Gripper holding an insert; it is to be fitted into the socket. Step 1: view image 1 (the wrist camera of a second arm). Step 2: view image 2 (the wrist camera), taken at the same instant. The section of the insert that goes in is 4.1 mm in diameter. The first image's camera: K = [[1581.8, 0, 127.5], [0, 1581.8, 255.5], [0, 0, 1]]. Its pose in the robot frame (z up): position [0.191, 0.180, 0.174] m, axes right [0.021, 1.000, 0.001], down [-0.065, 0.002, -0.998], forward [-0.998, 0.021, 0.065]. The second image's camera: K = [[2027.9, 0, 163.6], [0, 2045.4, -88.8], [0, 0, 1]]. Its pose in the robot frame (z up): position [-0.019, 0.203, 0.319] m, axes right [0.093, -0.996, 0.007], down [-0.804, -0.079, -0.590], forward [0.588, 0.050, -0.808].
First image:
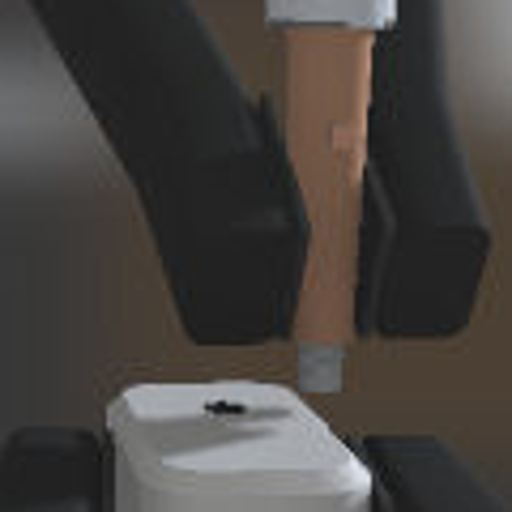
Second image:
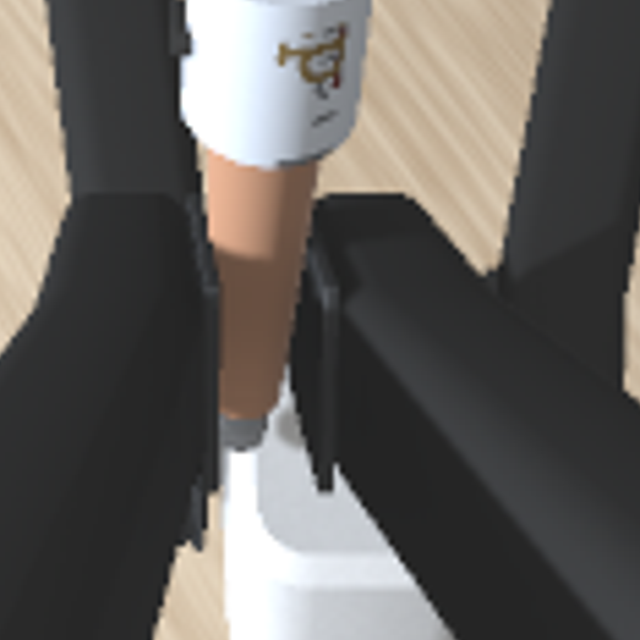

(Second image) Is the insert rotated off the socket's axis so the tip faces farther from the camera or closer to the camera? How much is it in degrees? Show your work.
Tip at (239, 430)
30 mm back along its center line: (265, 149)
If it were straight, that would be at (254, 155)
The difference has a component of 6.8 px farther from the camera
At about 11.06 px/mm, that's 6.8 / 11.06 = 0.6 mm
Its back end leans asin(0.6 / 30) = 1° that way, so its tip points closer to the camera
=> closer, 1°

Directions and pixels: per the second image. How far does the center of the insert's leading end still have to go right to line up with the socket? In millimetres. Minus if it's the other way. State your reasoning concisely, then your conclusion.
Tip at (239, 430), socket at (357, 446)
Gap along the axis ≈ 1.9 mm
Pushed straight in, it lands at (238, 446)
Its miss has a component of 118.4 px left
Scale that way ≈ 13.11 px/mm
Offset = 118.4 / 13.11 = 9.0 mm
=> +9.0

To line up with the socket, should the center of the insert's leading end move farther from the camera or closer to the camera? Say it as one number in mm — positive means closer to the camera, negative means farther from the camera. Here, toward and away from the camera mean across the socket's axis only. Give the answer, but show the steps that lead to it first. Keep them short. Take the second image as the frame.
The second image: tip at (239, 430), socket at (357, 446)
The first image: tip at (320, 387), socket at (225, 408)
Let g be the gap along the axis, d the offset away from the second image's camera, and s the offset to the right in the second image
s ≈ -9.0 mm
In the second image it looks -0.1 mm out along the axis: 0.59 g + 0.81 d + 0.04 s = -0.1
In the first image it looks 2.3 mm out along the axis: 0.96 g - 0.27 d - 0.02 s = 2.3
Solving: g = 1.9 mm, d = -1.1 mm
=> -1.1

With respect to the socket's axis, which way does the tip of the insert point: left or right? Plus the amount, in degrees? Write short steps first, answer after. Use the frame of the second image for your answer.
Tip at (239, 430)
30 mm back along its center line: (265, 149)
If it were straight, that would be at (254, 155)
The difference has a component of 10.3 px right
At about 15.03 px/mm, that's 10.3 / 15.03 = 0.7 mm
Its back end leans asin(0.7 / 30) = 1° that way, so its tip points left
=> left, 1°
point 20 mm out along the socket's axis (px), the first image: (233, 199)
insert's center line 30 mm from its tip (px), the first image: (328, 72)
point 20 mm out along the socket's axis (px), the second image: (377, 274)
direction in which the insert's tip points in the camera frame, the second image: [-0.03, 0.78, 0.63]
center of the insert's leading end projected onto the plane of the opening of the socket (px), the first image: (319, 407)
